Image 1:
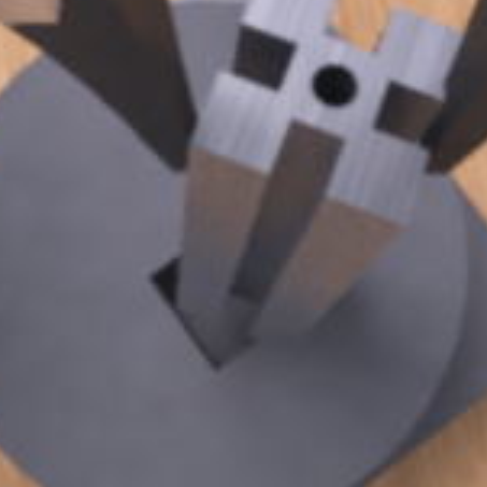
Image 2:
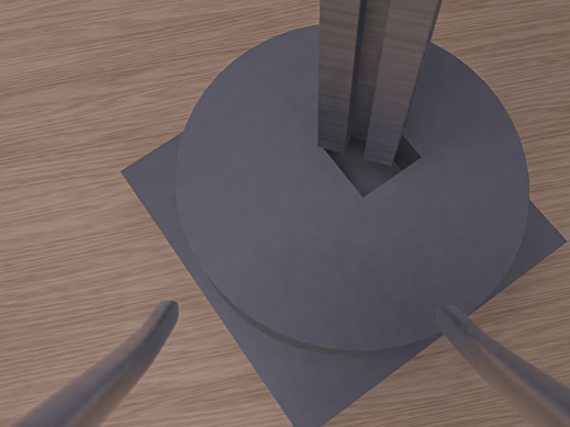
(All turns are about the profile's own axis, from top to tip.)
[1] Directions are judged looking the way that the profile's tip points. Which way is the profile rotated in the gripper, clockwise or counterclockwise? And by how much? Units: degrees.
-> clockwise, 20°
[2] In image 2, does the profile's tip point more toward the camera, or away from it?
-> away
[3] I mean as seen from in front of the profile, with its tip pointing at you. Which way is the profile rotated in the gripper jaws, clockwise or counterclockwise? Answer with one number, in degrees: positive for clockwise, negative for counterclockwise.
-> -20
